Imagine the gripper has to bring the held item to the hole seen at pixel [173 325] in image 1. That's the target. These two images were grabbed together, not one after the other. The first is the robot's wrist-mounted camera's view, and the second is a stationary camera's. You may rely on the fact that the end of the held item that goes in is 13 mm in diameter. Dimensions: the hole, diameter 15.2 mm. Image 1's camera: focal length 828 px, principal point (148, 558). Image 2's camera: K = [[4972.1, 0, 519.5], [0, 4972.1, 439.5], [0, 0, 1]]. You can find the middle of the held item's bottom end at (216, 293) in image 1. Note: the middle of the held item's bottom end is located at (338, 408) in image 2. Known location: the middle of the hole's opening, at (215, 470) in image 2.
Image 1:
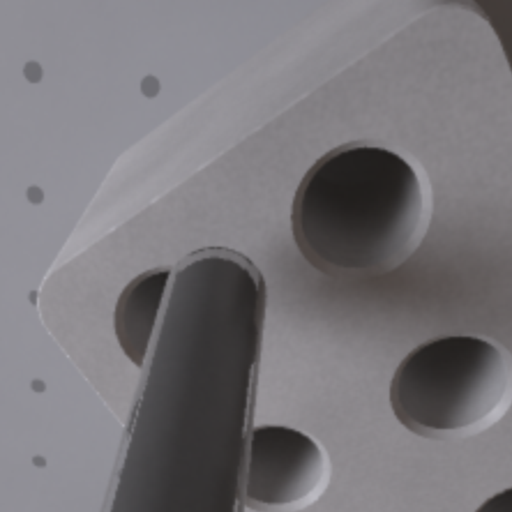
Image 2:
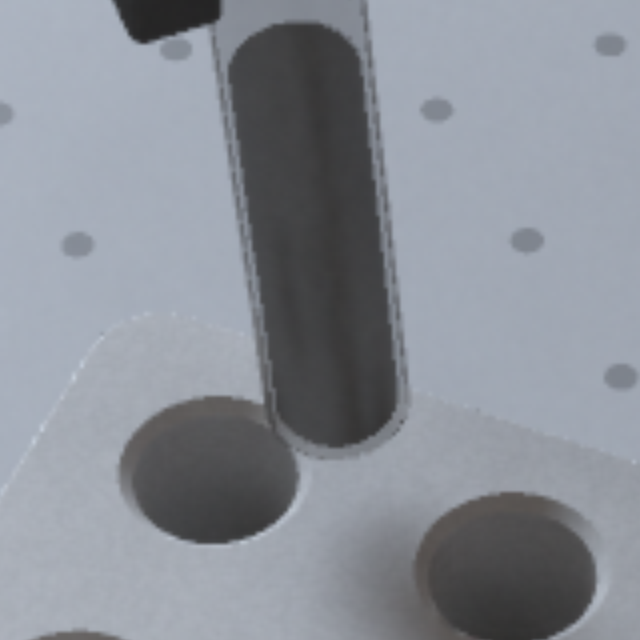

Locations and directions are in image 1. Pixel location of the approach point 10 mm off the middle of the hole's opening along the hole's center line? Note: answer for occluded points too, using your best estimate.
(164, 358)
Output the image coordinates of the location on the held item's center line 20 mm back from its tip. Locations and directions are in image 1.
(199, 377)
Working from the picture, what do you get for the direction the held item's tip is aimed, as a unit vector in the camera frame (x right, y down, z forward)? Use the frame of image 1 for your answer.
[0.15, -0.69, 0.70]
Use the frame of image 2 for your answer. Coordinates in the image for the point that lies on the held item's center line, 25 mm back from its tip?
(315, 229)
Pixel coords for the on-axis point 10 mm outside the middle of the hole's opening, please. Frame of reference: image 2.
(209, 400)
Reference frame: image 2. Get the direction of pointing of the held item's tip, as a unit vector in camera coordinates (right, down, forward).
[0.05, 0.61, 0.79]
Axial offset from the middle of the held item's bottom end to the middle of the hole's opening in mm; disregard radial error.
10 mm
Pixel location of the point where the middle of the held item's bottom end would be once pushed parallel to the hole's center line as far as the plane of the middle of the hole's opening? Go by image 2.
(341, 476)
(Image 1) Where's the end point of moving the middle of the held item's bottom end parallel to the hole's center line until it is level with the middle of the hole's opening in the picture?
(222, 264)
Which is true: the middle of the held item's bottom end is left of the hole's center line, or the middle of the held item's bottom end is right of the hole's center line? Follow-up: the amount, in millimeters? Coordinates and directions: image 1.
4 mm right
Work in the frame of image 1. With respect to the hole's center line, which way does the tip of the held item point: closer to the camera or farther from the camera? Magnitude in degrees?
3° closer
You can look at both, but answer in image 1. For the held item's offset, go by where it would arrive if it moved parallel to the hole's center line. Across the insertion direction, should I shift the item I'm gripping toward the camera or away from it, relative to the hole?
I should shift it away from the camera.
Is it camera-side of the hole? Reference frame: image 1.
Yes.
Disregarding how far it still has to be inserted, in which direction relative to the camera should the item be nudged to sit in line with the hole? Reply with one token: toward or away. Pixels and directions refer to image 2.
away
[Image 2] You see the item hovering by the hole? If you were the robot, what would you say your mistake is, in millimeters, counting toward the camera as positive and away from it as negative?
+2 mm
